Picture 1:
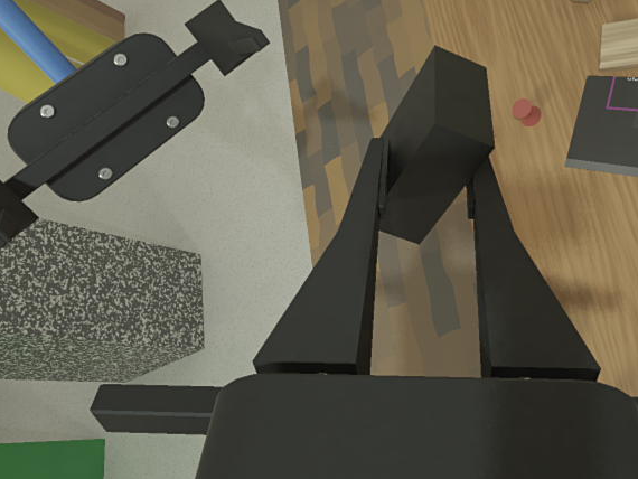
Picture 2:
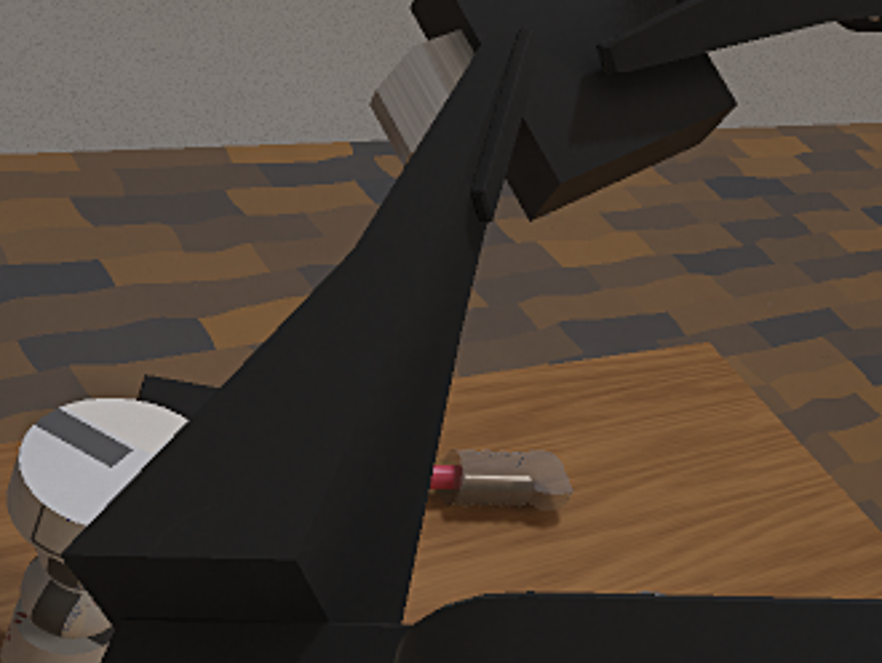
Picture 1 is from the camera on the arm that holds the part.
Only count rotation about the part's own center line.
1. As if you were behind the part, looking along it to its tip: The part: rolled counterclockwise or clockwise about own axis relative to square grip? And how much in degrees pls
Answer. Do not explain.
Clockwise, 27.5 deg

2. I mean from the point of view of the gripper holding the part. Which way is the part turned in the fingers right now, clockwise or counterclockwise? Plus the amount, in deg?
Clockwise, 27.5 deg
